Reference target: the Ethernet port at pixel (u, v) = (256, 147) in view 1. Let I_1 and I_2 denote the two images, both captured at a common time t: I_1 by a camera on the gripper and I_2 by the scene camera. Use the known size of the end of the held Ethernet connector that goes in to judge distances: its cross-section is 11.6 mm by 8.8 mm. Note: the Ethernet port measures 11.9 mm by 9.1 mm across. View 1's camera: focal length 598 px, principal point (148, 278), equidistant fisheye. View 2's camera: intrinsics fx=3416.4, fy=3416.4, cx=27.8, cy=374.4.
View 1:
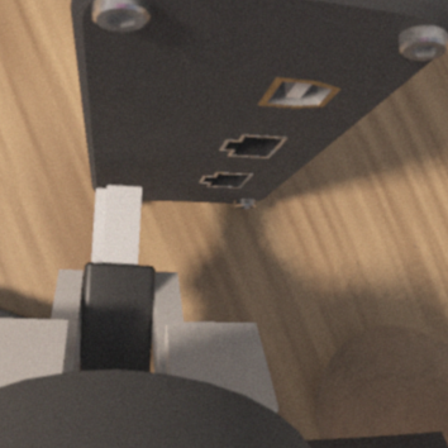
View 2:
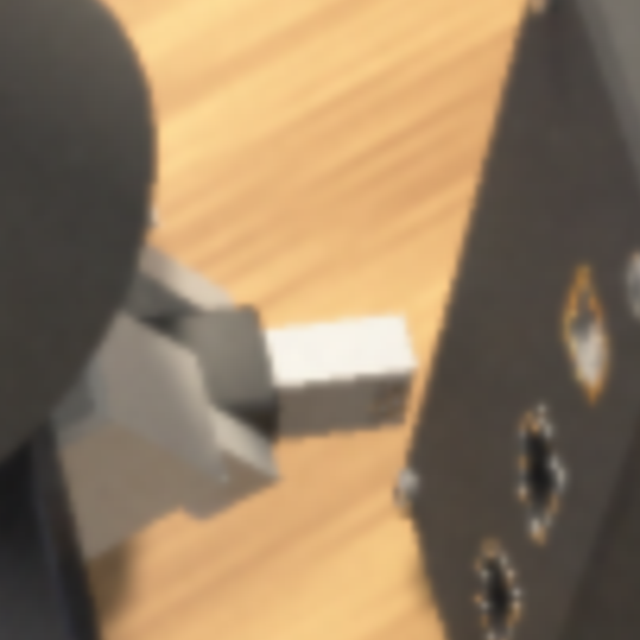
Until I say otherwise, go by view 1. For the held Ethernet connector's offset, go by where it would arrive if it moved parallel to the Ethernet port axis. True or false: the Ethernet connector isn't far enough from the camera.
False

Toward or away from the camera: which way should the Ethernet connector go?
Toward the camera

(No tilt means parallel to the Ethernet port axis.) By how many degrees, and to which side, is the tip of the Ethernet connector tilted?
2° to the right

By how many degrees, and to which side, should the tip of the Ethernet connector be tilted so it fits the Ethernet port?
2° to the left

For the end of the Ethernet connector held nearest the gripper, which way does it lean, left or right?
left

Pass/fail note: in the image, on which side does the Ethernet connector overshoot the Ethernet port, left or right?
Left

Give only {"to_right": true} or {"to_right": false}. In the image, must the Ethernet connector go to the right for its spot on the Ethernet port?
{"to_right": true}
